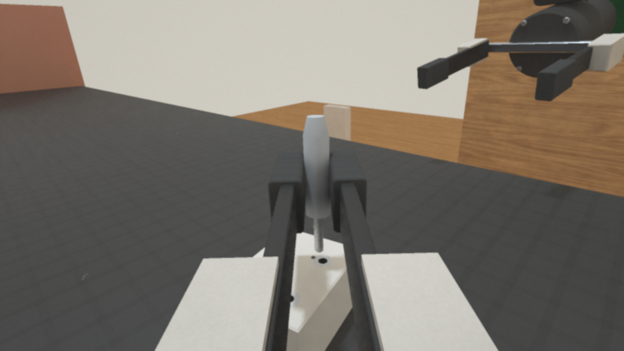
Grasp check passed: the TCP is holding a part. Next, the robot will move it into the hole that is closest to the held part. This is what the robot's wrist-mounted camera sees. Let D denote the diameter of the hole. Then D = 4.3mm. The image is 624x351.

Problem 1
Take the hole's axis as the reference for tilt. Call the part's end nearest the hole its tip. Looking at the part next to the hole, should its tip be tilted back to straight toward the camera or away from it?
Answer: Its tip should be tilted back away from the camera.
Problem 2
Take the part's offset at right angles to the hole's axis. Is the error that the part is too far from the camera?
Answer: No
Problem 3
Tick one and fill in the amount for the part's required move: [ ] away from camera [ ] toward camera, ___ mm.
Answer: Away from camera, 1.6 mm
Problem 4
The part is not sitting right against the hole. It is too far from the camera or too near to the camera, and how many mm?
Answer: Too near to the camera, by 1.6 mm.
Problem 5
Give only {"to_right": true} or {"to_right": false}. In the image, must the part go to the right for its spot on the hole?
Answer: {"to_right": true}
